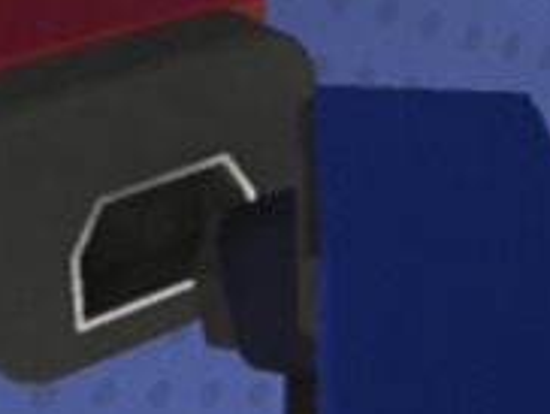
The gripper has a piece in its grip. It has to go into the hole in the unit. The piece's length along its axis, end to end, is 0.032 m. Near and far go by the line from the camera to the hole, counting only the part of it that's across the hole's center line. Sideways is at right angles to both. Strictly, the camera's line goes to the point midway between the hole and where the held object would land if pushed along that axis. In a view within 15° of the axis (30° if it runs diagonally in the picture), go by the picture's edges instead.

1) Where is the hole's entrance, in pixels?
[167, 236]
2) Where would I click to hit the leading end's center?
[276, 257]
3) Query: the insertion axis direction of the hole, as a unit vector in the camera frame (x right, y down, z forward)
[-0.66, -0.39, 0.63]
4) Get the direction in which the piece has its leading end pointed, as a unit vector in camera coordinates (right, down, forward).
[-0.64, -0.07, 0.77]
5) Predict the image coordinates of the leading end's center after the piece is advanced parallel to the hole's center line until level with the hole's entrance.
[212, 220]
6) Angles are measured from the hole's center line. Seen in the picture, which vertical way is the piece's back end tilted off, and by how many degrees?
Up, 15°
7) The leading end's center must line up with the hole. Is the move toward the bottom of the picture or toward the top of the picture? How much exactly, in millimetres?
Down, 4.2 mm
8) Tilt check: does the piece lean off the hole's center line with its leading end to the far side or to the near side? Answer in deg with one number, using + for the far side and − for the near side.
13
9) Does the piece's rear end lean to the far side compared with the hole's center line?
No
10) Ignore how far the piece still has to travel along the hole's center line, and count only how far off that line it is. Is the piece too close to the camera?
No.
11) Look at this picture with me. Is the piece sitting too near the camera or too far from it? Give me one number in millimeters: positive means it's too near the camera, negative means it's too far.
-4.9 mm
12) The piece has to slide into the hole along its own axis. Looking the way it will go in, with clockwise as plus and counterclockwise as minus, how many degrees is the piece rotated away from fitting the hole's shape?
+3°
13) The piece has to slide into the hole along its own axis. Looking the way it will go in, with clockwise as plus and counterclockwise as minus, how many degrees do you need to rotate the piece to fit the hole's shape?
-3°
